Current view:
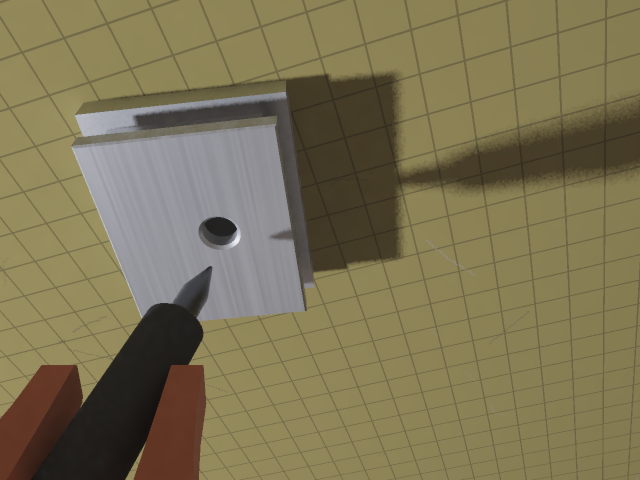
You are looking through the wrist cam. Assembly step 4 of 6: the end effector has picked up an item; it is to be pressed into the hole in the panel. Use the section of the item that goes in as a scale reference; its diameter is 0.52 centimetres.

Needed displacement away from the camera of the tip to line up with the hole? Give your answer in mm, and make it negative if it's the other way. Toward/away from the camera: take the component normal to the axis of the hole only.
-3
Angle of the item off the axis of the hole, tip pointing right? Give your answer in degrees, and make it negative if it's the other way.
+15
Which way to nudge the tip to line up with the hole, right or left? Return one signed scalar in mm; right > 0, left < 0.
0
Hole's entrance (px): (219, 233)
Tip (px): (210, 267)
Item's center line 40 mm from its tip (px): (103, 440)
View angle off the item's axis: 46°
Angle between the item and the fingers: 19°
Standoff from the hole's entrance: 8 mm
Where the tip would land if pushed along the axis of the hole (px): (215, 243)
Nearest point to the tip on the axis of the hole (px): (215, 257)
